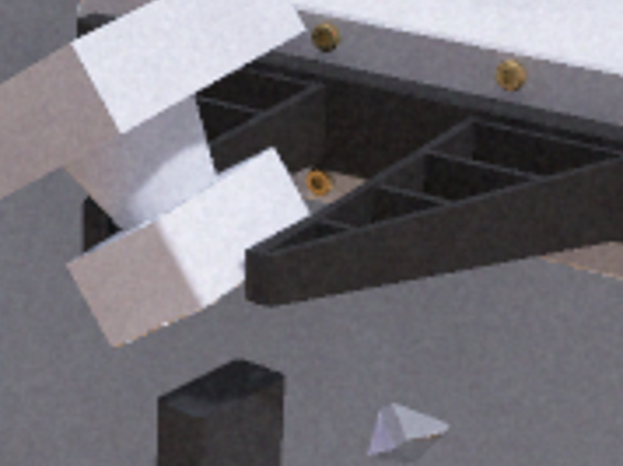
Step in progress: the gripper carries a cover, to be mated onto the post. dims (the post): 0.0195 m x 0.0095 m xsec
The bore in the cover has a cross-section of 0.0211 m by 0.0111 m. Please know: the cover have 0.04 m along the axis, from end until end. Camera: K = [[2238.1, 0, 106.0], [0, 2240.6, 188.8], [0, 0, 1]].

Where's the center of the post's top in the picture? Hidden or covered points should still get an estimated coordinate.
(222, 387)
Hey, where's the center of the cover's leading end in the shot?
(216, 288)
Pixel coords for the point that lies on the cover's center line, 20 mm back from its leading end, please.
(149, 165)
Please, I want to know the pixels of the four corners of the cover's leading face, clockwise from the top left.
(108, 351), (225, 271), (322, 227), (207, 307)
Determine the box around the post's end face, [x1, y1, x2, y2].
[152, 357, 289, 419]
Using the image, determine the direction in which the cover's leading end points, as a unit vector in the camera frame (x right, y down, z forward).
[0.48, 0.88, 0.03]
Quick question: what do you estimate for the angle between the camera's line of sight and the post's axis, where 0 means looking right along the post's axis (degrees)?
65
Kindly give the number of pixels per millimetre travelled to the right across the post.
7.0
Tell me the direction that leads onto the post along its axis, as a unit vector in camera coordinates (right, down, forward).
[-0.01, 0.94, 0.35]
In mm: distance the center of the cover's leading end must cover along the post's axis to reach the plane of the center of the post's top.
14.6 mm
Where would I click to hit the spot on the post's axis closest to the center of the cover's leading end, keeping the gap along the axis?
(224, 294)
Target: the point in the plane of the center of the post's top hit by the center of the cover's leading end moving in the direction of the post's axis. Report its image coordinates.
(214, 381)
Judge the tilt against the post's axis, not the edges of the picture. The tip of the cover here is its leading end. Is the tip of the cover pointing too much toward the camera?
Yes
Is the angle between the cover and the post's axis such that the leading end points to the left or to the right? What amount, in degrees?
30 deg right
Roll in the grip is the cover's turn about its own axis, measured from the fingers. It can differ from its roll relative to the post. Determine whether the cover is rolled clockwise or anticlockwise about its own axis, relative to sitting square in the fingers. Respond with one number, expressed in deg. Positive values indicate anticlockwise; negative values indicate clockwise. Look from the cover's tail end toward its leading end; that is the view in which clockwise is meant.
+1
